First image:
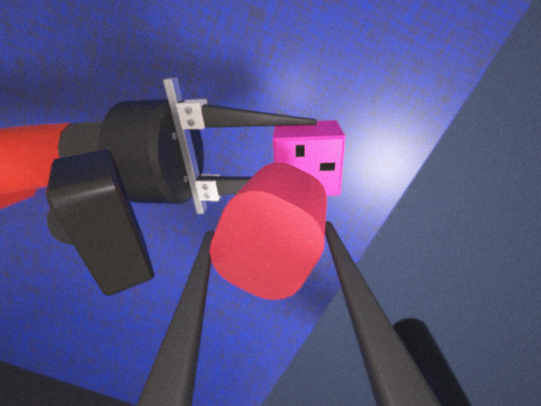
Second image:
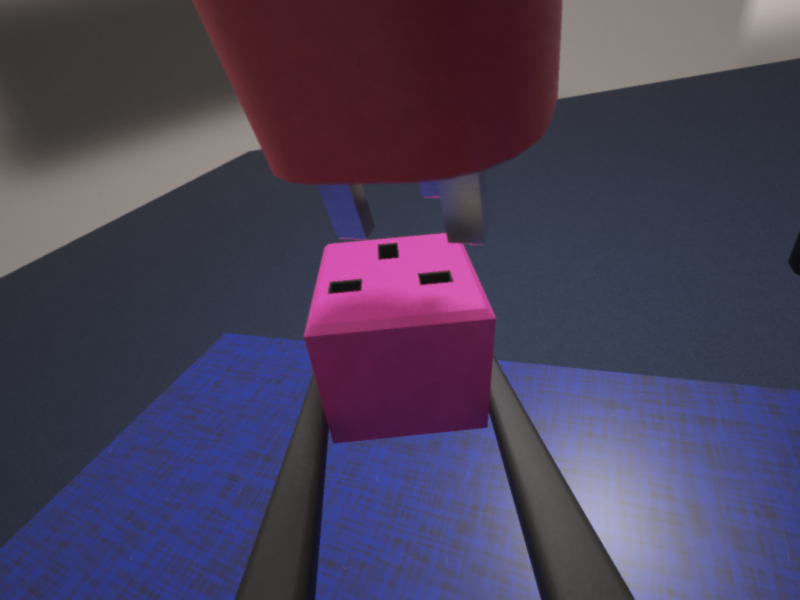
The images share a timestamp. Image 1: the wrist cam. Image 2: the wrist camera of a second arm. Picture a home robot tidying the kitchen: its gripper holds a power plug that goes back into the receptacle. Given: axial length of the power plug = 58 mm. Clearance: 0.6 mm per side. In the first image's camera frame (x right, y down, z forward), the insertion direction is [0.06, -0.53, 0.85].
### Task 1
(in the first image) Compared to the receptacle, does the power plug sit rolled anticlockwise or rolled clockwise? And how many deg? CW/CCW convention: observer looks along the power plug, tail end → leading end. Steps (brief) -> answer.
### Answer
Across its leading end, its midline runs from (269, 187) to (304, 205)
Matched to the receptacle, that would run from (268, 195) to (307, 197)
So it's rolled about 26° clockwise
=> 26° clockwise
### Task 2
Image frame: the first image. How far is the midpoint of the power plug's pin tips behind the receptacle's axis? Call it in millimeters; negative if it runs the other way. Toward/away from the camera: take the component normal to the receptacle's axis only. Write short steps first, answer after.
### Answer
The first image: leading end at (287, 196), receptacle at (315, 167)
The second image: leading end at (426, 208), receptacle at (389, 263)
Let g be the gap along the axis, d the offset away from the first image's camera, and s the offset to the right in the first image
s ≈ -18.1 mm
In the first image it looks 13.2 mm out along the axis: 0.41 g + 0.9 d + 0.12 s = 13.2
In the second image it looks 10.0 mm out along the axis: 0.88 g + 0.02 d + 0.47 s = 10.0
Solving: g = 20.9 mm, d = 7.6 mm
=> +7.6
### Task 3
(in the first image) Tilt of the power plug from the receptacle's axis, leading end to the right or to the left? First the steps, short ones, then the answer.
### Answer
Leading end at (287, 196)
50 mm back along its center line: (267, 239)
If it were straight, that would be at (285, 255)
The difference has a component of 15.8 px to the left
At about 2.37 px/mm, that's 15.8 / 2.37 = 6.7 mm
Its tail end leans asin(6.7 / 50) = 8° that way, so its leading end points to the right
=> Right
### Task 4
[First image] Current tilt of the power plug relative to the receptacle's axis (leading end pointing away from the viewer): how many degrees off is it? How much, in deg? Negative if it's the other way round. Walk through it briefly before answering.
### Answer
Leading end at (287, 196)
50 mm back along its center line: (267, 239)
If it were straight, that would be at (285, 255)
The difference has a component of 14.8 px toward the viewer
At about 1.84 px/mm, that's 14.8 / 1.84 = 8.0 mm
Its tail end leans asin(8.0 / 50) = 9° that way, so its leading end points away from the viewer
=> +9
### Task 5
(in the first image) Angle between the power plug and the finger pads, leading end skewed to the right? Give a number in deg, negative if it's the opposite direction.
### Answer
+15
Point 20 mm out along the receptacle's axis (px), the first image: (318, 181)
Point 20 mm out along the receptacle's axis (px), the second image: (381, 188)
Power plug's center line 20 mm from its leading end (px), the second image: (404, 100)
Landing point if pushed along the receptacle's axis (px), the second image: (429, 296)
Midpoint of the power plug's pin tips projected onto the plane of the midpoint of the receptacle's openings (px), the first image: (287, 180)
